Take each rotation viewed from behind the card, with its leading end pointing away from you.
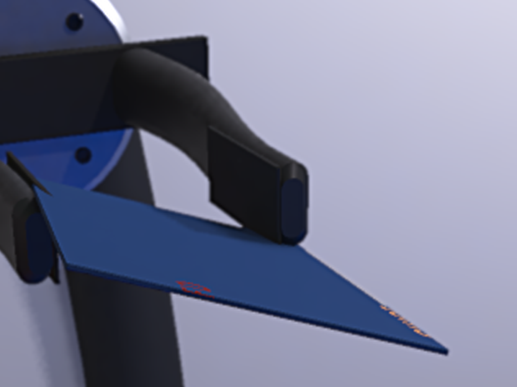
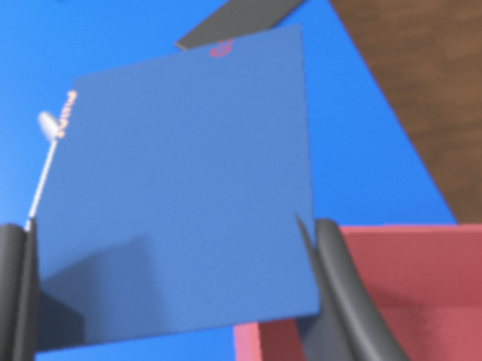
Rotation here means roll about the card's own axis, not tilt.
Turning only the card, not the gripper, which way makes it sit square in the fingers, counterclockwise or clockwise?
clockwise
